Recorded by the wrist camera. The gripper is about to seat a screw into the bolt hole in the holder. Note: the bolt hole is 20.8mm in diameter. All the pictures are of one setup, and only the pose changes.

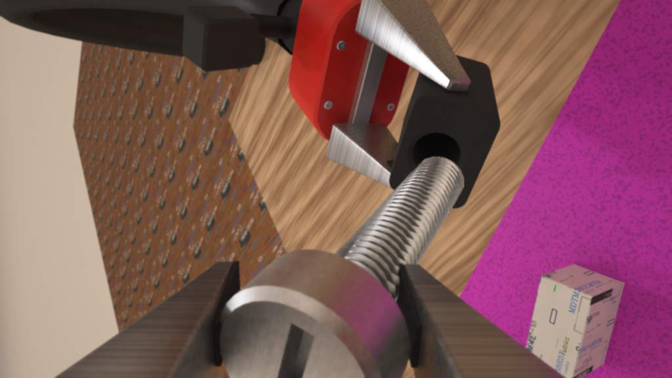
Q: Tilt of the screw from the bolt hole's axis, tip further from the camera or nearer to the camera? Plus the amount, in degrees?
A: further, 7.4 deg
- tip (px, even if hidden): (439, 179)

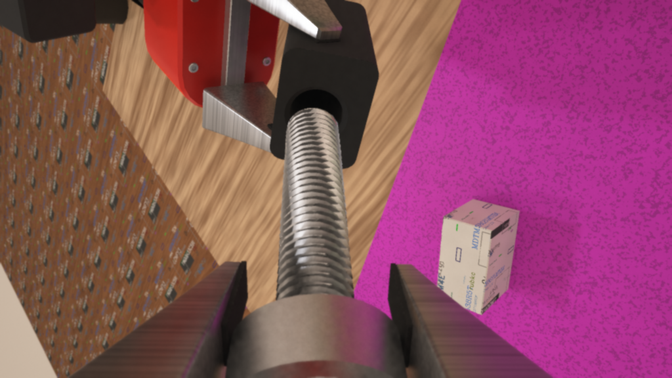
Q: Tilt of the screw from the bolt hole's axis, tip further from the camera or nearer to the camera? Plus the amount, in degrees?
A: nearer, 0.8 deg
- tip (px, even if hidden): (312, 129)

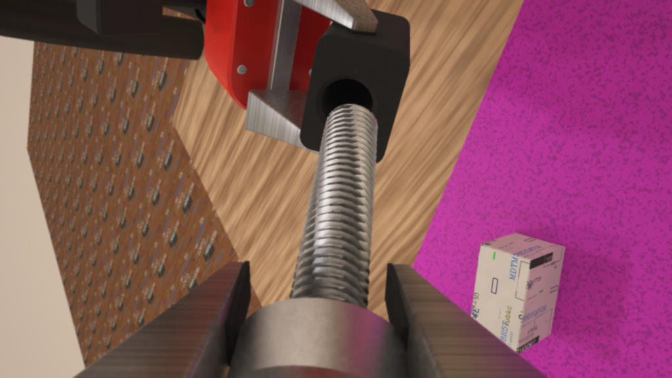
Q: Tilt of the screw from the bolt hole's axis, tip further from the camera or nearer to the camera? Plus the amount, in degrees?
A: nearer, 9.1 deg
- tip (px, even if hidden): (351, 125)

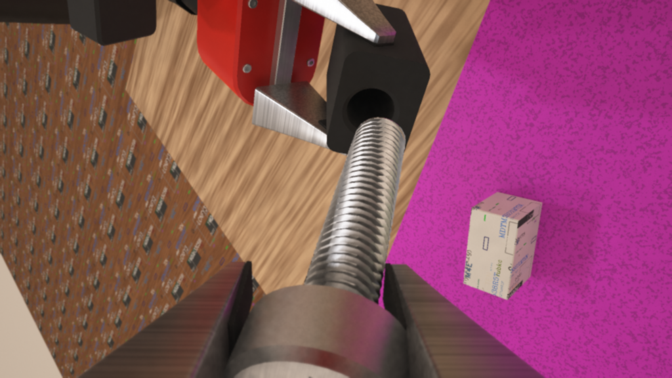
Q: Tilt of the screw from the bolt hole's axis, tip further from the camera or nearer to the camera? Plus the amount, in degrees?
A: further, 4.1 deg
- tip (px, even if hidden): (379, 139)

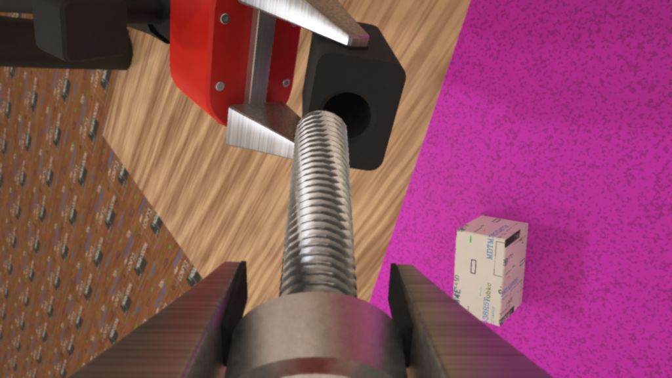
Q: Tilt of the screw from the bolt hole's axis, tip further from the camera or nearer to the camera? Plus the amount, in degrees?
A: nearer, 6.2 deg
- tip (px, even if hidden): (321, 132)
